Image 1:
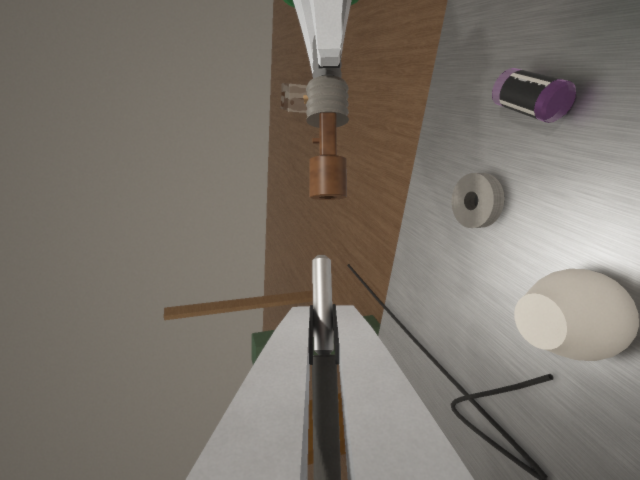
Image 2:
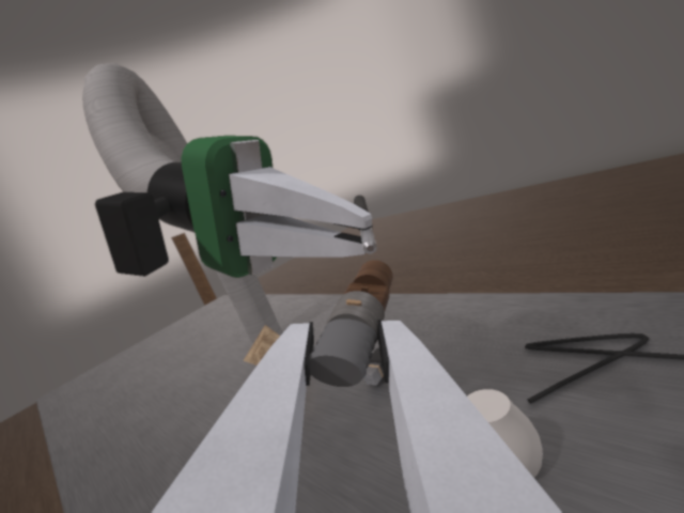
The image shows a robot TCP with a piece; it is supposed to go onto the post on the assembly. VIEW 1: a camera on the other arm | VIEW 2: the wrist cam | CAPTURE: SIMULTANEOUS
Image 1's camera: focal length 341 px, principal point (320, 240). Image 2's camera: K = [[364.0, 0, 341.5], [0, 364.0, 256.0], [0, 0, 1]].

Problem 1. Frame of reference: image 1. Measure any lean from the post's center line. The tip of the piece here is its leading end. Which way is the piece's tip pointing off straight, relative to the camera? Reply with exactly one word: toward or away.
away
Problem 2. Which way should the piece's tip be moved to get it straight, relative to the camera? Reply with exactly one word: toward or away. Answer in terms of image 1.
toward
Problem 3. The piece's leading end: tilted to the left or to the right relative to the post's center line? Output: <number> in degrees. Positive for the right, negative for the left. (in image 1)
-1
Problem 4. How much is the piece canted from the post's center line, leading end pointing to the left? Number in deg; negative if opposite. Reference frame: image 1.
1
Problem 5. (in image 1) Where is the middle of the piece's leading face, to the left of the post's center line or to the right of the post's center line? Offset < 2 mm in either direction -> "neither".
Right
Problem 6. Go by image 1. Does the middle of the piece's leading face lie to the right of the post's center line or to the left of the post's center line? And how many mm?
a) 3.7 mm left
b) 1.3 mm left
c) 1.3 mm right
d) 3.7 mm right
d
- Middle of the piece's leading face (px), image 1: (328, 197)
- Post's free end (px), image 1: (321, 256)
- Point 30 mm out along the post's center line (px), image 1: (319, 189)
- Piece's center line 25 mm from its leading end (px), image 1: (327, 139)
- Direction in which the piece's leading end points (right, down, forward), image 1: [0.01, 1.00, -0.02]
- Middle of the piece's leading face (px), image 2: (376, 275)
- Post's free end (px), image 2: (370, 248)
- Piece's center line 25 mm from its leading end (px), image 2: (364, 301)
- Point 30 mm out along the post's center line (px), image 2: (375, 271)
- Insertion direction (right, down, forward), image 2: [-0.01, -0.38, 0.93]
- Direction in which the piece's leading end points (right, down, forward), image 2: [0.27, -0.38, 0.88]
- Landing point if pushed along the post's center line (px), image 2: (371, 254)
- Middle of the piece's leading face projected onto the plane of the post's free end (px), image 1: (330, 256)
